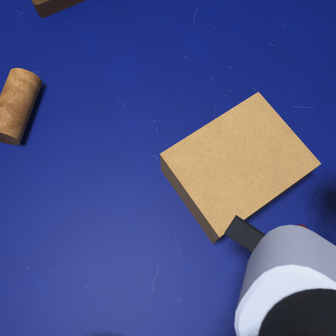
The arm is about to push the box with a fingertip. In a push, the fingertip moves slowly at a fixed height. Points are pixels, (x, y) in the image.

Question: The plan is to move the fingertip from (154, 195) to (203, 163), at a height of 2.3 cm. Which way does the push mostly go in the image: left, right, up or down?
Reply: right

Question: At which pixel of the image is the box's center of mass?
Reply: (235, 167)

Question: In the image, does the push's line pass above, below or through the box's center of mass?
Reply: Above it

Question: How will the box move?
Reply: It slides, and turns clockwise by about 10° (seen from above).
